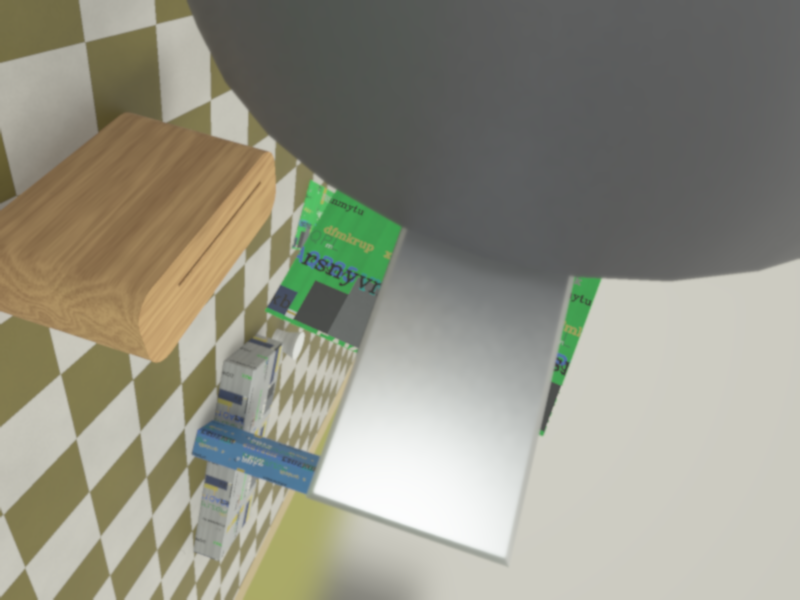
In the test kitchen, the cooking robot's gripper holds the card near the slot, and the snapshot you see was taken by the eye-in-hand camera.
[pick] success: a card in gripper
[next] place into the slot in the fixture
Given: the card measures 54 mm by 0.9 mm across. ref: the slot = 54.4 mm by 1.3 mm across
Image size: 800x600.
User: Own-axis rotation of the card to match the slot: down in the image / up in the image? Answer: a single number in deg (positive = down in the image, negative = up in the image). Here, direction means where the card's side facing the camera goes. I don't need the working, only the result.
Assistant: -21
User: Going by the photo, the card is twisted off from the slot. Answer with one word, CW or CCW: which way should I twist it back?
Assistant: CW
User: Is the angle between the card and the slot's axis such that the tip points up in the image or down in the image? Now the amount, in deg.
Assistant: Up, 6°
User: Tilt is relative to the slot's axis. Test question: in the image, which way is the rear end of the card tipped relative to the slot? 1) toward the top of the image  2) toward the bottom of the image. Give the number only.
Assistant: 2
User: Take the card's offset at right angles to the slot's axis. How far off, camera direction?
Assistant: 5 mm too close to the camera.
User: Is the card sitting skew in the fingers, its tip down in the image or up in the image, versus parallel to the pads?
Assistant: Up
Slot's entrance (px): (224, 228)
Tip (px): (308, 237)
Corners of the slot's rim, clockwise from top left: (259, 181), (260, 184), (181, 284), (180, 281)
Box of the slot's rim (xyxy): [180, 181, 260, 284]
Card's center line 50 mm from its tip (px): (457, 298)
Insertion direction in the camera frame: [-0.95, -0.29, 0.10]
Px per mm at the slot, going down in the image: 3.1
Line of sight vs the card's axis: 68°
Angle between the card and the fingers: 87°
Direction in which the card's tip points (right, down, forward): [-0.90, -0.38, 0.19]
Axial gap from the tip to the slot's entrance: 29 mm
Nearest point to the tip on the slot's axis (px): (308, 253)
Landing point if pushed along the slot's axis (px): (221, 211)
